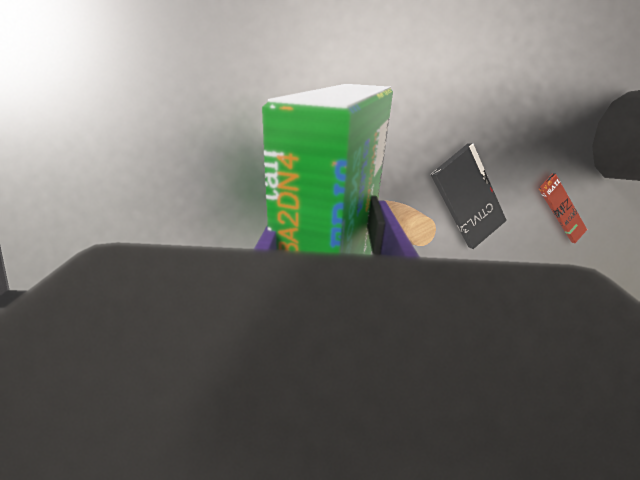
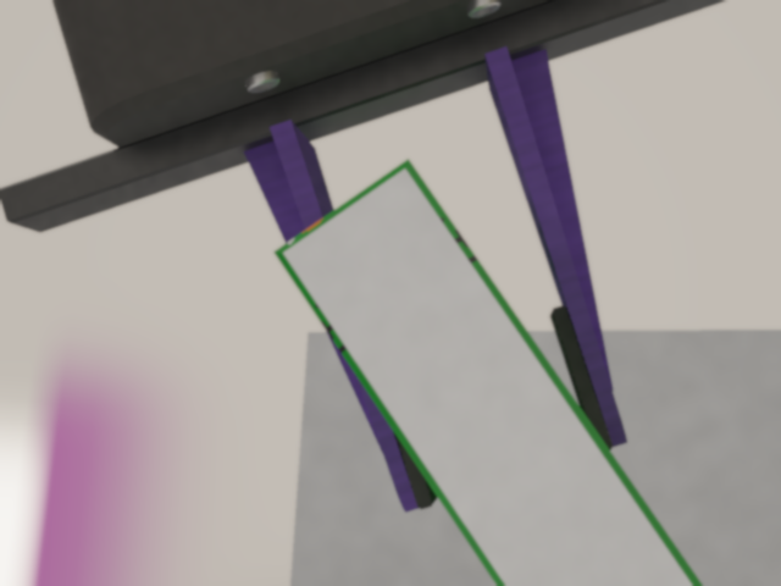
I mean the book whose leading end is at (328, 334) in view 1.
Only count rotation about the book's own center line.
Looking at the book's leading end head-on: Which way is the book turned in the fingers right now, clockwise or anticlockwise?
anticlockwise
